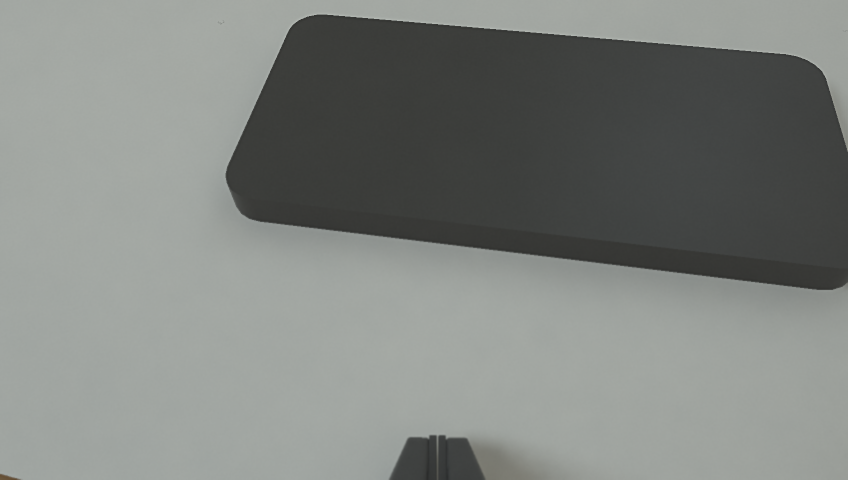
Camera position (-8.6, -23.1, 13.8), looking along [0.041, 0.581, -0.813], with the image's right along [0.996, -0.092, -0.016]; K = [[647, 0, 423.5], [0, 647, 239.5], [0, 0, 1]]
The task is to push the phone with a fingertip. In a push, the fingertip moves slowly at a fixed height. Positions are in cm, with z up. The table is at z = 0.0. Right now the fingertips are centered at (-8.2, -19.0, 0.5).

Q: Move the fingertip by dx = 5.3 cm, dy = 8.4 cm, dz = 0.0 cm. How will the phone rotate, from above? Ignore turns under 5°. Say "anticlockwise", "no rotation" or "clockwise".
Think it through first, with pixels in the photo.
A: The push goes from (437, 452) to (592, 138).
In the photo, it goes mostly up.
The center of mass is at (538, 133).
The push's line passes right of the center of mass.
Pushing up, right of the center of mass, turns it counterclockwise.
Answer: anticlockwise

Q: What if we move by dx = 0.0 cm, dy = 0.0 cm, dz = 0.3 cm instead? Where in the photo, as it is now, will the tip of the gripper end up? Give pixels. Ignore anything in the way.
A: (437, 446)
